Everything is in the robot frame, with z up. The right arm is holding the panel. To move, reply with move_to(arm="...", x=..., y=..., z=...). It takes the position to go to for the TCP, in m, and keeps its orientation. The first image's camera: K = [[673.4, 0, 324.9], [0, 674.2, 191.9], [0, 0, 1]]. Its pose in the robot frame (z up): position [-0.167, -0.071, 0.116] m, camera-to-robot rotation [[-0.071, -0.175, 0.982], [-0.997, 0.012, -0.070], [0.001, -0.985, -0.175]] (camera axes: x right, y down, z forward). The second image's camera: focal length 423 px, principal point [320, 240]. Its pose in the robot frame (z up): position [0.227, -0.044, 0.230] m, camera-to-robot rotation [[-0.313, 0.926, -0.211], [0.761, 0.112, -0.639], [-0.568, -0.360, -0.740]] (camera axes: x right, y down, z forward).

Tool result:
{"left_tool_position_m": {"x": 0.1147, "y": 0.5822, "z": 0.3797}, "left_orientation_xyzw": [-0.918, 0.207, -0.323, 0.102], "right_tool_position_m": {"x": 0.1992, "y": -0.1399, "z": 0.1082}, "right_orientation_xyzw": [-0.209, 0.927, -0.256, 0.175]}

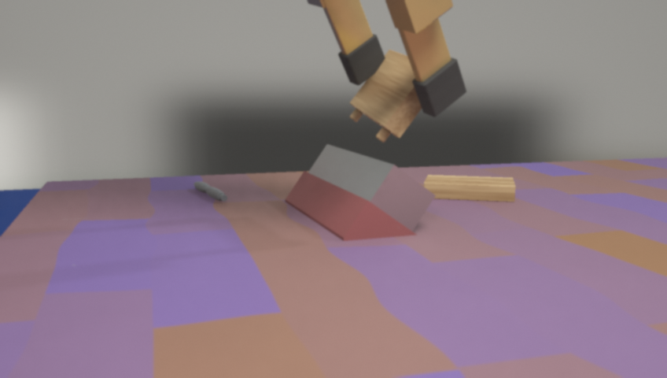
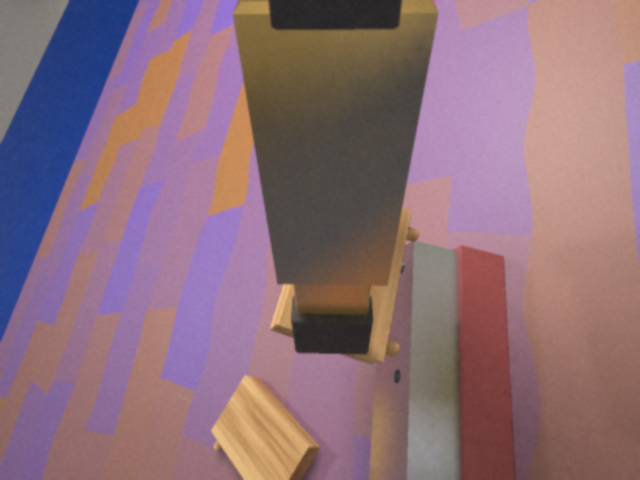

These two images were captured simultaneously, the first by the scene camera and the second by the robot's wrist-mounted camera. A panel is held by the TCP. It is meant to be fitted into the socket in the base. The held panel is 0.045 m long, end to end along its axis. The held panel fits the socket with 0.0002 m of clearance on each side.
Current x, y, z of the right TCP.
{"x": 0.1992, "y": -0.1399, "z": 0.1082}

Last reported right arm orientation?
[-0.209, 0.927, -0.256, 0.175]
